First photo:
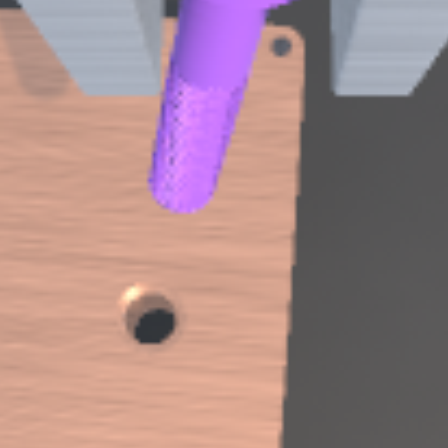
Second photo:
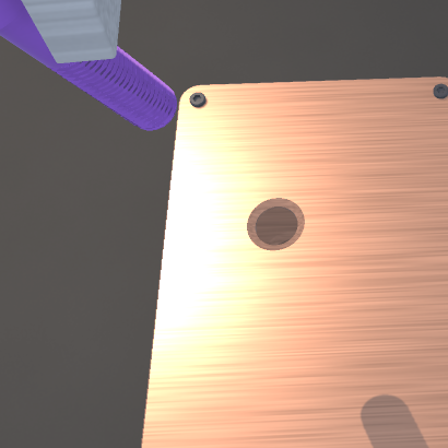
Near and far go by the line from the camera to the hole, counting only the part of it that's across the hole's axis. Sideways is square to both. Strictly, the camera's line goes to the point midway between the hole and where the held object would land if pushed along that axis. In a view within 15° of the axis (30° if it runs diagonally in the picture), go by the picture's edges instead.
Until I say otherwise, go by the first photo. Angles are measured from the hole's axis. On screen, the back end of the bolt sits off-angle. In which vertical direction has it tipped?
Up
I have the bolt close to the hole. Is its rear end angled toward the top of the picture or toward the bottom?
Top
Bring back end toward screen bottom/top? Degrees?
Toward screen bottom, 11.0°
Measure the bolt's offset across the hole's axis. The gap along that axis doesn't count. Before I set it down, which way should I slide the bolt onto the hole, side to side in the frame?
Left
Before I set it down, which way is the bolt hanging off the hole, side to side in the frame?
Right
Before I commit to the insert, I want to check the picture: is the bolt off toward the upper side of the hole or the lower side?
It's off toward the upper side in the picture.
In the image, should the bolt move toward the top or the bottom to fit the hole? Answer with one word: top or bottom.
bottom
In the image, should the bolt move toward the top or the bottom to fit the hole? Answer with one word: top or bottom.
bottom
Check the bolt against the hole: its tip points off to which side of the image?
Left
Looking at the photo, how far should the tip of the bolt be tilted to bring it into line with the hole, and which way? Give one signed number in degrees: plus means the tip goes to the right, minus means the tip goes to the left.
8.6°
